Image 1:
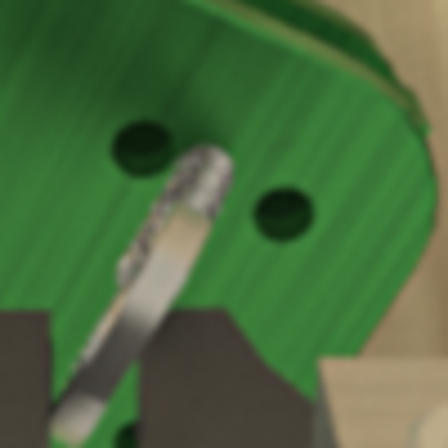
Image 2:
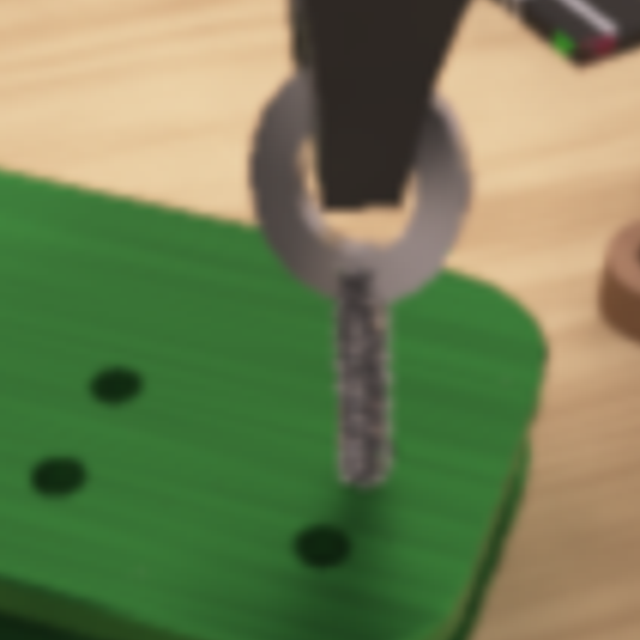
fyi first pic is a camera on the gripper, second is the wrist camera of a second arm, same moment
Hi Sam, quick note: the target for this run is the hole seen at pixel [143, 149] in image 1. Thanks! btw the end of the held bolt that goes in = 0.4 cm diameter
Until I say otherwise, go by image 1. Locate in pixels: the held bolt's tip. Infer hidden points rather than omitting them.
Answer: (206, 171)
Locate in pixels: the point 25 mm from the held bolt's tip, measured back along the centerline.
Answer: (108, 356)
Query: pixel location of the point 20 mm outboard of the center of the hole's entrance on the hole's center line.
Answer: (153, 292)
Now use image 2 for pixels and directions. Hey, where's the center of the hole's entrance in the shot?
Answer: (367, 448)
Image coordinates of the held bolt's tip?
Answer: (364, 474)
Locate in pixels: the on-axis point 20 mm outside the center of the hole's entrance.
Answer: (377, 222)
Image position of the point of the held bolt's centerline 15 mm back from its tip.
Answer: (361, 278)
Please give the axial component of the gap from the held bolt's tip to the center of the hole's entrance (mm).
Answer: 1.4 mm
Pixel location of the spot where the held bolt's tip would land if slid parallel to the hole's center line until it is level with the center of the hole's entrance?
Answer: (363, 487)
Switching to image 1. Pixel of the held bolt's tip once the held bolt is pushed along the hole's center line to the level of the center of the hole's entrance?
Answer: (205, 162)
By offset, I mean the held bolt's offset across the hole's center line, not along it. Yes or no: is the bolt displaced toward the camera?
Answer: No
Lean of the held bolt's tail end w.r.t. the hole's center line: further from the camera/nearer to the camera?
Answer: Nearer
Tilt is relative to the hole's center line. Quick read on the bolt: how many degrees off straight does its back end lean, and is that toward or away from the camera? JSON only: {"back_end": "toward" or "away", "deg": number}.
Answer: {"back_end": "toward", "deg": 2}
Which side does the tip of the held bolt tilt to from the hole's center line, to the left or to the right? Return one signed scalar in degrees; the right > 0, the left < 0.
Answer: 16
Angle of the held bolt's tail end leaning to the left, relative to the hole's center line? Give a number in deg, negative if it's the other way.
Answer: 16
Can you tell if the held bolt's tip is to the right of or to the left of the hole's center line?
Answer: Right
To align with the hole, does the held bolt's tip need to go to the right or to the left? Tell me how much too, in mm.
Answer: Left, 4.2 mm
